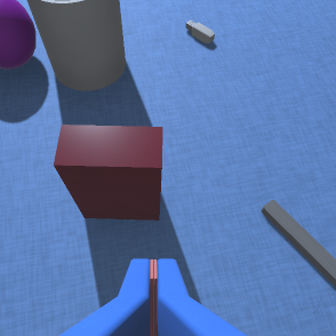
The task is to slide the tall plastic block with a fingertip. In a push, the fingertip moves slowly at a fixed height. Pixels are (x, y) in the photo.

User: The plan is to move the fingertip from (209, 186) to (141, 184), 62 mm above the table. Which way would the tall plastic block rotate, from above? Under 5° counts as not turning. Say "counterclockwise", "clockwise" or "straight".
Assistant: clockwise
